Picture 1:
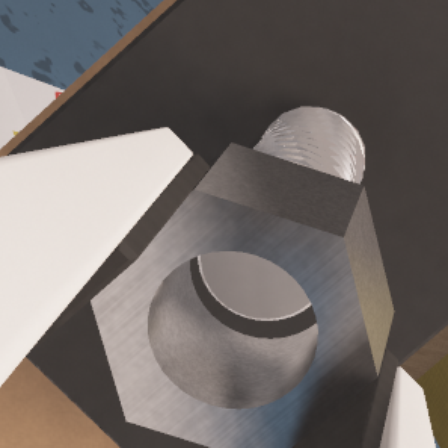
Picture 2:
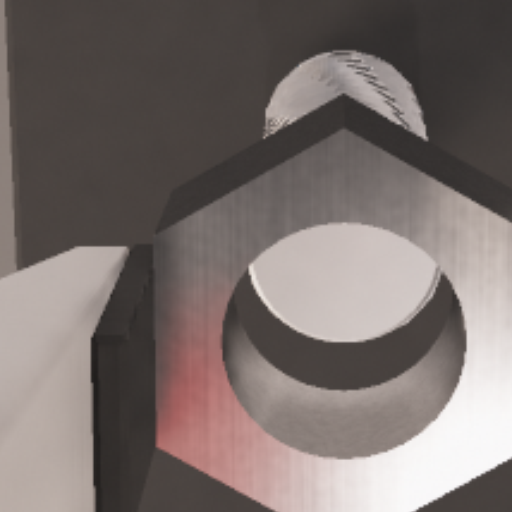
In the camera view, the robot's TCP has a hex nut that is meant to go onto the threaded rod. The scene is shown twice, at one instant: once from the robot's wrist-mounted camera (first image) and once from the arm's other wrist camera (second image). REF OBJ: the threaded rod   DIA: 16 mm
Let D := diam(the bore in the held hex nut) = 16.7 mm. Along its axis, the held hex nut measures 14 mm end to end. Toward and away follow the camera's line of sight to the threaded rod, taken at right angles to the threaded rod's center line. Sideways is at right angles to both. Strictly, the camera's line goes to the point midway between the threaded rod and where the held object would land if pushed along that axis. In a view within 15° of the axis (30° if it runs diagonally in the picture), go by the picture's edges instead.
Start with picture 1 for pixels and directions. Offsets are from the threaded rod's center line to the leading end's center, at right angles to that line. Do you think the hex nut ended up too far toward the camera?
Yes

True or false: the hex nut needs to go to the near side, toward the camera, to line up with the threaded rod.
False

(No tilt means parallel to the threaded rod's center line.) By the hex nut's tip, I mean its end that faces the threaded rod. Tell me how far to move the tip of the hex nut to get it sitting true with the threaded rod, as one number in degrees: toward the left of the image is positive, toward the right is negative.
2°

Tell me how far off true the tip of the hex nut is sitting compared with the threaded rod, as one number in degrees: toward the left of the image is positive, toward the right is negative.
-2°

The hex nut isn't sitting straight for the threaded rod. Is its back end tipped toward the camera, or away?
Away

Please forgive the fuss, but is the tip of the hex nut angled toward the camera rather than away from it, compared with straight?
Yes

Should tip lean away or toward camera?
away
